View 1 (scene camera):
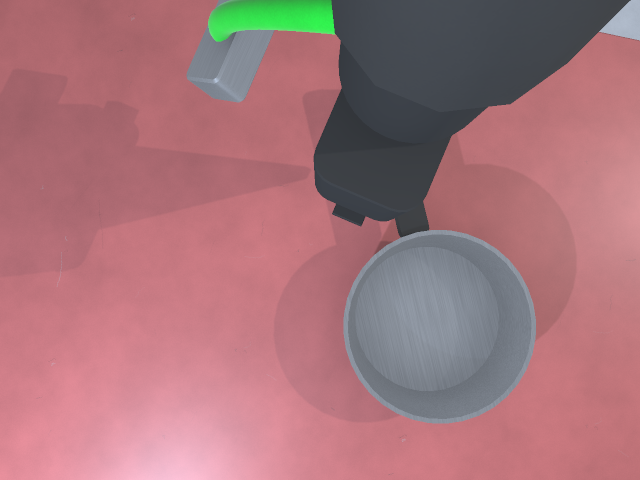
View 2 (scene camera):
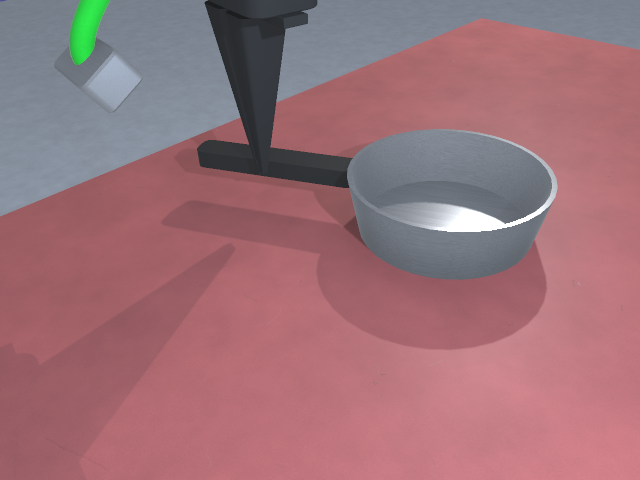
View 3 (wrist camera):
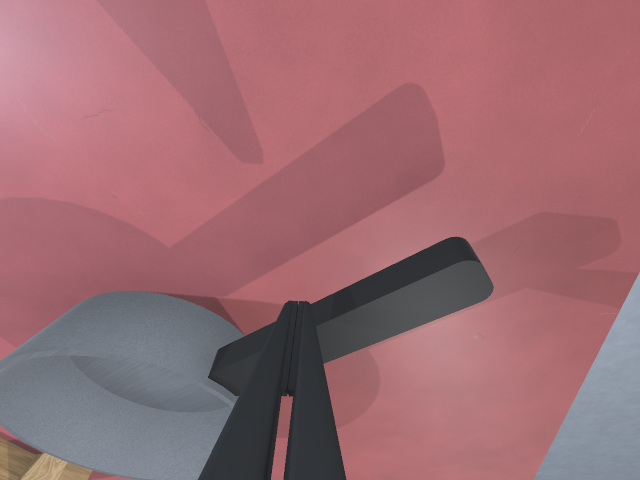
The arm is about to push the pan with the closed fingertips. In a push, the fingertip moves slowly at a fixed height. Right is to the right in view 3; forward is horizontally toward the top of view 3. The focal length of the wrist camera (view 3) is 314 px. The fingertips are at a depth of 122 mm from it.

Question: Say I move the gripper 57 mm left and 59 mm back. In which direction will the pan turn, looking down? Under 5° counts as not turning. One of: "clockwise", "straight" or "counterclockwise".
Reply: straight

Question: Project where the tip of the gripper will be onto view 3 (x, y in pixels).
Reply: (189, 384)
